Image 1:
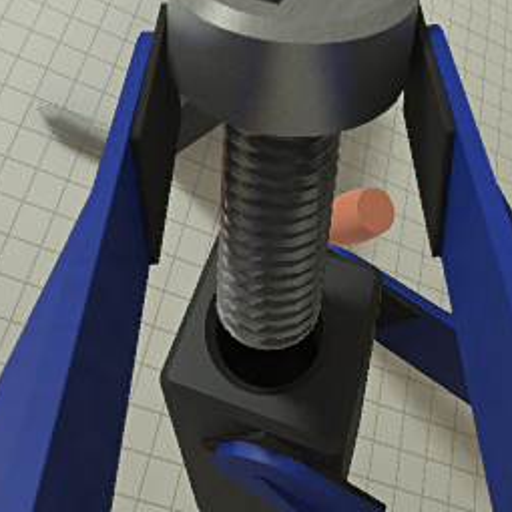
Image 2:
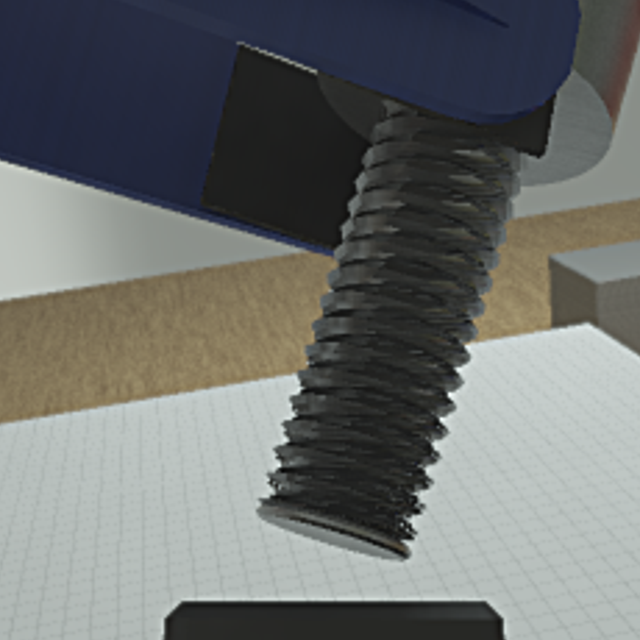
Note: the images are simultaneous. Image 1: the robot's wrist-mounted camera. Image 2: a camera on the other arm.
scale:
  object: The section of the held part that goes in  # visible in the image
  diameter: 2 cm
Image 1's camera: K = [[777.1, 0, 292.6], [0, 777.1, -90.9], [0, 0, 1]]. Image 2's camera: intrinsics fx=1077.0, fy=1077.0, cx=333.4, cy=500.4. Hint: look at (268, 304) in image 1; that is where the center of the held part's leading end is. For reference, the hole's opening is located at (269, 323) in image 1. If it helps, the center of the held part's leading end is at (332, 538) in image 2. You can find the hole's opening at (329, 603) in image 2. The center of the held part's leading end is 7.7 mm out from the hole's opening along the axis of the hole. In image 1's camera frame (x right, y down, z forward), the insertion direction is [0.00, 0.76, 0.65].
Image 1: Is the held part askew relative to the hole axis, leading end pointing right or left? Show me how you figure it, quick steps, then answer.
Leading end at (268, 304)
50 mm back along its center line: (285, 88)
If it were straight, that would be at (261, 157)
The difference has a component of 28.6 px right
At about 6.46 px/mm, that's 28.6 / 6.46 = 4.4 mm
Its tail end leans asin(4.4 / 50) = 5° that way, so its leading end points left
Answer: Left
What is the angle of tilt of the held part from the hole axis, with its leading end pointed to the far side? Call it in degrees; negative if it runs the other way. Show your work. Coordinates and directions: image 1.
Leading end at (268, 304)
50 mm back along its center line: (285, 88)
If it were straight, that would be at (261, 157)
The difference has a component of 75.2 px to the far side
At about 5.51 px/mm, that's 75.2 / 5.51 = 13.6 mm
Its tail end leans asin(13.6 / 50) = 16° that way, so its leading end points to the near side
Answer: -16
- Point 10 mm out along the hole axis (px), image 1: (268, 301)
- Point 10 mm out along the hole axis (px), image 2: (329, 519)
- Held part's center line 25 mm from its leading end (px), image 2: (391, 342)
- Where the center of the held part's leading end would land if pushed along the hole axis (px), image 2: (331, 603)
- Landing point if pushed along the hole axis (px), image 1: (269, 321)
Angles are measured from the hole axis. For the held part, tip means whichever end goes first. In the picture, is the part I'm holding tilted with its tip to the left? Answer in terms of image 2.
Yes
